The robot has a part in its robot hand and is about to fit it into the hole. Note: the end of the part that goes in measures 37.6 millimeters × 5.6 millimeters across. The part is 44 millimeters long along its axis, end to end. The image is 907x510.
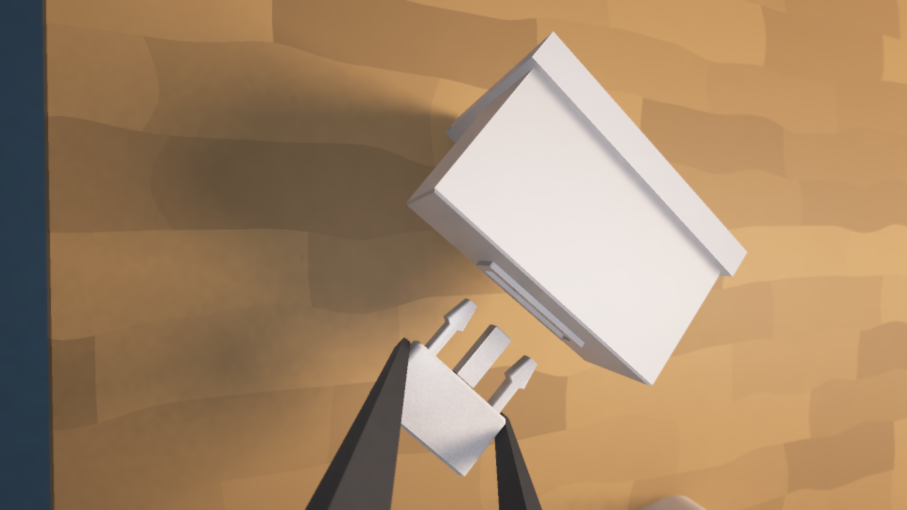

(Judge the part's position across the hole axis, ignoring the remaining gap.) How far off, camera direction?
5.4 mm too far from the camera.
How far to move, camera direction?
5.4 mm toward the camera.
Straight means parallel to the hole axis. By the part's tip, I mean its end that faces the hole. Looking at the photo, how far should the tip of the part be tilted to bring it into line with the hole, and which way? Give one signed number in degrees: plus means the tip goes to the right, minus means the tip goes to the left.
-4°
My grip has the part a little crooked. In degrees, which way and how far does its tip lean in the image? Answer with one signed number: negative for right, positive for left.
-4°
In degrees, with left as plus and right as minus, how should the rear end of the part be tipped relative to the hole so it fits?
-4°
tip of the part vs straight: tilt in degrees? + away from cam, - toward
+2°
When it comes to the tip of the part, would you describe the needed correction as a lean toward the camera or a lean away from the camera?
Toward
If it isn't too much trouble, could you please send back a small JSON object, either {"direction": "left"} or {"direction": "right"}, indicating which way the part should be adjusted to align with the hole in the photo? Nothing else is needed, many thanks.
{"direction": "right"}
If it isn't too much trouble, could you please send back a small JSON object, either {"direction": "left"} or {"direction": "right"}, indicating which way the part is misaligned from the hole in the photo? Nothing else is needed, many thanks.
{"direction": "left"}
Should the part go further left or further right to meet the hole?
right
